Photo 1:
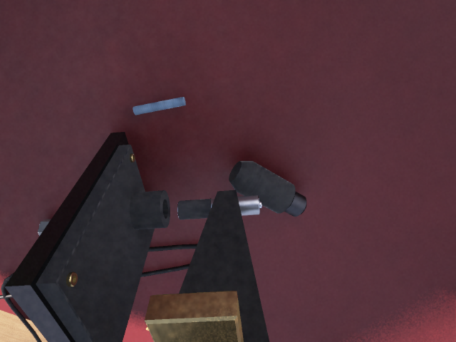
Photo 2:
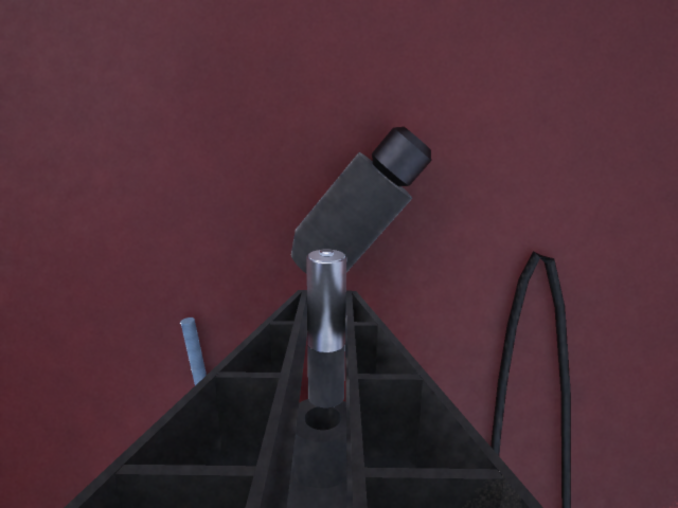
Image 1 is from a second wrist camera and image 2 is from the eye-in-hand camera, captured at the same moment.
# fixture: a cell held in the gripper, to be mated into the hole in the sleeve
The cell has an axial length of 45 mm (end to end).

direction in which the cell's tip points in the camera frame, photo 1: [-1.00, 0.08, 0.06]
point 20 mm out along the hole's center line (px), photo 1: [201, 206]
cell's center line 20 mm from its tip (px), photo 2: [326, 336]
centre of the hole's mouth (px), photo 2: [322, 417]
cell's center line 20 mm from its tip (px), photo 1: [215, 207]
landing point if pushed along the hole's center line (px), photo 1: [165, 211]
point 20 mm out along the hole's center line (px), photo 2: [322, 359]
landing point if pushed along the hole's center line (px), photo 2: [326, 419]
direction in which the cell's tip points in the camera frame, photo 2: [-0.01, 0.95, 0.32]
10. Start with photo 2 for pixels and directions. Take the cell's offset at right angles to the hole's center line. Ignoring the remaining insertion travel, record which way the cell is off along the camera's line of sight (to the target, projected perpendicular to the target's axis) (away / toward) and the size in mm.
Toward, 0.9 mm
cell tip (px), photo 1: [179, 210]
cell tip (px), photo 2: [326, 397]
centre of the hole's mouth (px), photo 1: [165, 208]
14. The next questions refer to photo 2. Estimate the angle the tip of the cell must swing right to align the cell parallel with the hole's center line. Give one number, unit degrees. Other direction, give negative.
0
